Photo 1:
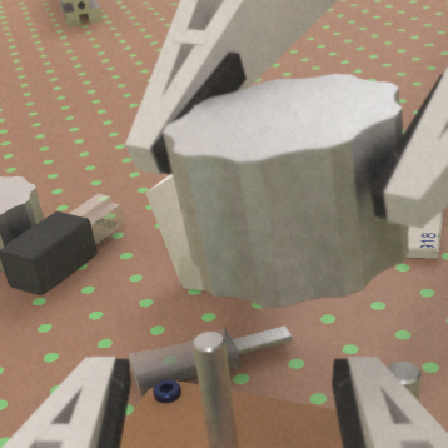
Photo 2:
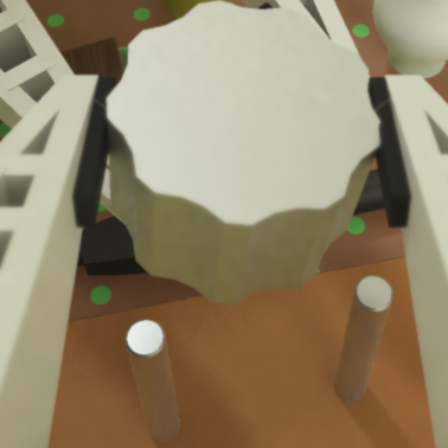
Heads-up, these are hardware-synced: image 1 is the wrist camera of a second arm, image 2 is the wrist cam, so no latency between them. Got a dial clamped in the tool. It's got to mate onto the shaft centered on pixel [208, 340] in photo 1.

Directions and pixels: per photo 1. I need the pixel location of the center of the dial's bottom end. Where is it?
(299, 251)
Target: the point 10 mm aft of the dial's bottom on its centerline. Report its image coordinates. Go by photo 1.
(290, 179)
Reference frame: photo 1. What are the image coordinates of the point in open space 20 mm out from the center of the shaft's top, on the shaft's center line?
(193, 231)
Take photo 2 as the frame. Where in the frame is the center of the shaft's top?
(374, 292)
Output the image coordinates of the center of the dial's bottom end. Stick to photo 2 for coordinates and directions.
(231, 193)
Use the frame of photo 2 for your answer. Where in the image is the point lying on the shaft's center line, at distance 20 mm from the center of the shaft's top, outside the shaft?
(392, 220)
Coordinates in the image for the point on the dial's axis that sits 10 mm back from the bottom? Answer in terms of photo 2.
(238, 146)
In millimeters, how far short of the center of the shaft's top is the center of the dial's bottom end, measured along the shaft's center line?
23 mm
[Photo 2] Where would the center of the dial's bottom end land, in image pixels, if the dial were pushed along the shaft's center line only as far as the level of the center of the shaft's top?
(232, 277)
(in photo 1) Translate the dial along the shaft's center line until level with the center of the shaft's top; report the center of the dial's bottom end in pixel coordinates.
(306, 382)
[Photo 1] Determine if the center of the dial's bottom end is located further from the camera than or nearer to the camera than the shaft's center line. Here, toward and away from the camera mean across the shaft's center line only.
nearer
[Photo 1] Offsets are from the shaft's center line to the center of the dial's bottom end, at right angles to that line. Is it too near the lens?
Yes
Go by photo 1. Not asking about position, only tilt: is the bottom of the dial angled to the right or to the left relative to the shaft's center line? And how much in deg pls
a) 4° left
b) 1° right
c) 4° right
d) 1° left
c
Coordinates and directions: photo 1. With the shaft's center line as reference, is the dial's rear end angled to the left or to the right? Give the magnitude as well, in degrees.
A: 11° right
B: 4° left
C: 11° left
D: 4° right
B
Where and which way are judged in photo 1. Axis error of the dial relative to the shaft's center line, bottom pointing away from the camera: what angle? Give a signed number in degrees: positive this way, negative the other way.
-3
